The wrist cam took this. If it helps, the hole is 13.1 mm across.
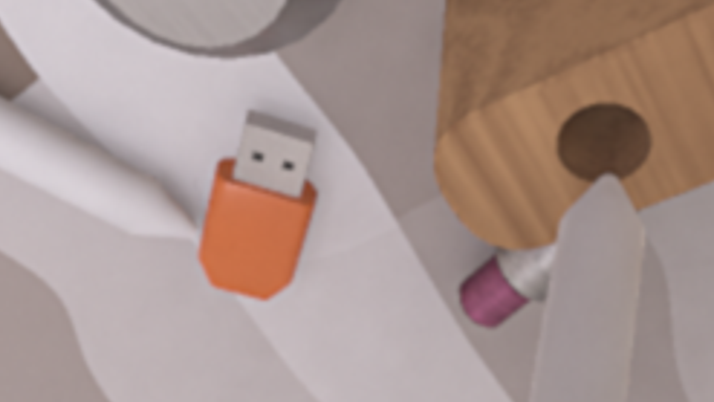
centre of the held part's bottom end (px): (608, 183)
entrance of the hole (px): (603, 144)
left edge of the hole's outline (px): (556, 147)
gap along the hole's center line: 12 mm
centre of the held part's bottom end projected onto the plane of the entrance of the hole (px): (606, 125)

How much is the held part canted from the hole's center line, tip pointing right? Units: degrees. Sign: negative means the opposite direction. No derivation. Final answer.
7

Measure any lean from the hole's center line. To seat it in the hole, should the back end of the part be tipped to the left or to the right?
right

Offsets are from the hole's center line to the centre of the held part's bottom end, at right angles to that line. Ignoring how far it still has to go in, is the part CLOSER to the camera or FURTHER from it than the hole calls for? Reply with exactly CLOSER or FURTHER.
CLOSER

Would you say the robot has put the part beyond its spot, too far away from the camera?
No
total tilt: 7 degrees
